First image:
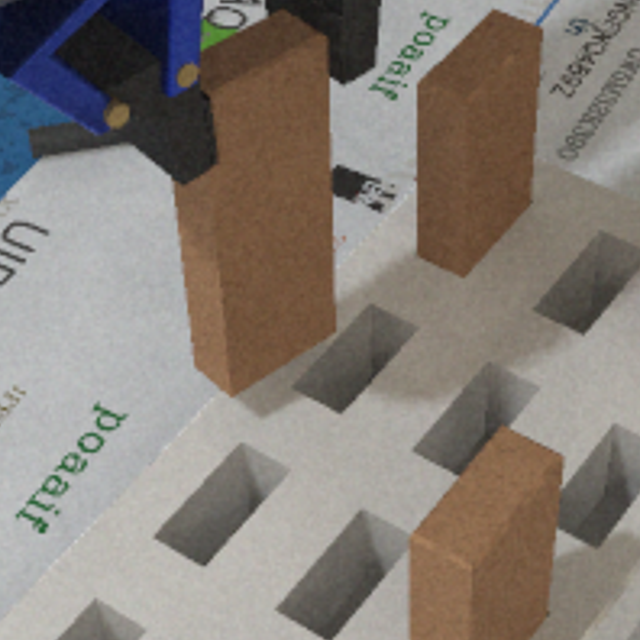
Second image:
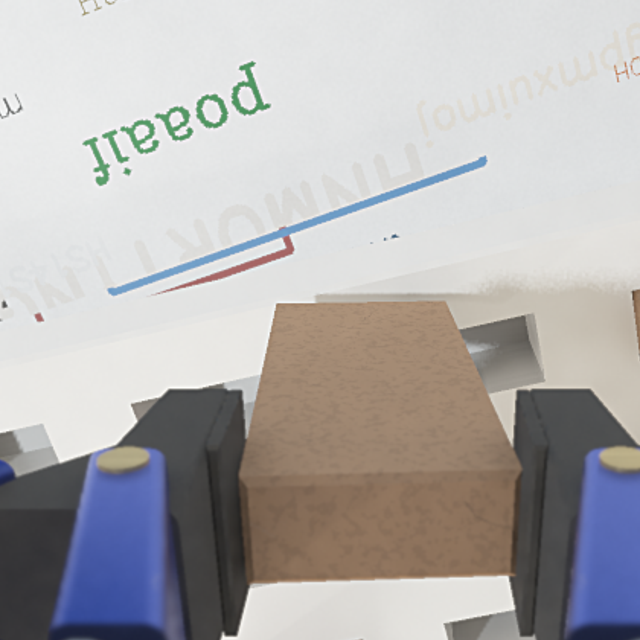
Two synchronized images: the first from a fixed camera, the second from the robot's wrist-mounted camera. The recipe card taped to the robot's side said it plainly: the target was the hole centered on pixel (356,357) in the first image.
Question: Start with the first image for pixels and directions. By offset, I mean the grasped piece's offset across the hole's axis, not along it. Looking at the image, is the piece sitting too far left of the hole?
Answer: Yes
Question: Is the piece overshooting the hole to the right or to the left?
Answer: left
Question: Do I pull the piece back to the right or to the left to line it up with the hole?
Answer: right
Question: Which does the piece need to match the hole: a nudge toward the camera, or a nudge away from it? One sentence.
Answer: It needs a nudge away from the camera.
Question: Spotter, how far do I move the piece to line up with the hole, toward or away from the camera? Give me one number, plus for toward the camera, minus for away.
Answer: -4.6 mm
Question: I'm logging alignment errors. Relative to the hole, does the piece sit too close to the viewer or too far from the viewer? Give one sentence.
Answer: It sits too close to the viewer.
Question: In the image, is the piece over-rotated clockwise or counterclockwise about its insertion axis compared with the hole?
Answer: clockwise
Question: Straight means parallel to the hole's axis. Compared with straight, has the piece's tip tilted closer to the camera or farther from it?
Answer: Closer to the camera.
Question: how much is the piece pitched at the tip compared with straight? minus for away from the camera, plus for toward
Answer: +3.8°
